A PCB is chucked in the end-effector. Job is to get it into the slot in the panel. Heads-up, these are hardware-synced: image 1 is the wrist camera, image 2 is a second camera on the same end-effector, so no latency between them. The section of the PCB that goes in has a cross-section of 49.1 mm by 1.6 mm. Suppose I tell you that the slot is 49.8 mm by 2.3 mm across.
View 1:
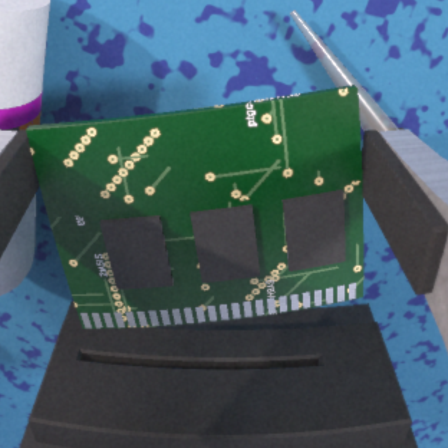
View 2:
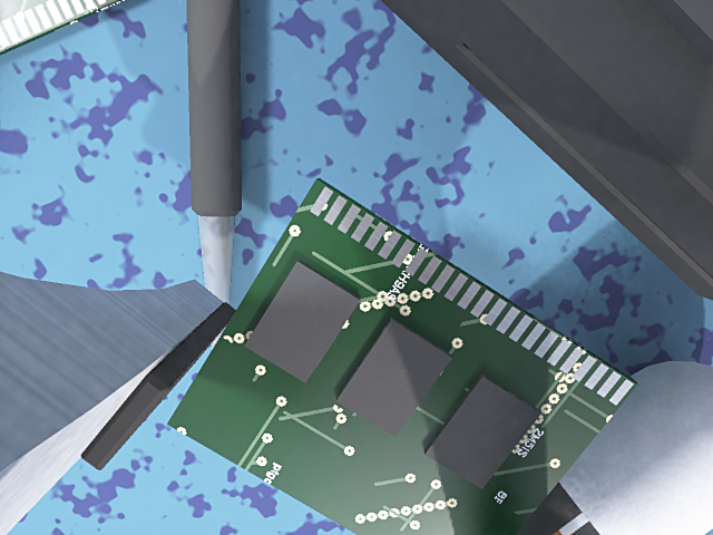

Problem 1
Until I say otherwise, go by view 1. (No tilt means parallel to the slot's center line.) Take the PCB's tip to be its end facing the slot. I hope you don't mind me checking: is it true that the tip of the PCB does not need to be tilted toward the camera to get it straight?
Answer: Yes
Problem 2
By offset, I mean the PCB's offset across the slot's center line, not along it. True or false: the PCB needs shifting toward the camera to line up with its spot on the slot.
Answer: False
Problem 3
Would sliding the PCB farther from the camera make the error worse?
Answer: No
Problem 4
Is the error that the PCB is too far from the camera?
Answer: No
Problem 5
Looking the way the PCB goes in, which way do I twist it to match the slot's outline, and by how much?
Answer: Clockwise, 2°
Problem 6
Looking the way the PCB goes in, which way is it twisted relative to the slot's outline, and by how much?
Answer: Counterclockwise, 2°
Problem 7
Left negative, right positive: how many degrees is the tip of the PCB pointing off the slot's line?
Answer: 8°
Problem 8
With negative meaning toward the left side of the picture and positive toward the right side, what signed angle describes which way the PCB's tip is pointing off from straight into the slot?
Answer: +8°
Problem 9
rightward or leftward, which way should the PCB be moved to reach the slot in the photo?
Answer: leftward
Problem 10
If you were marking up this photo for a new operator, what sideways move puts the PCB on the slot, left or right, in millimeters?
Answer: Left, 4.0 mm
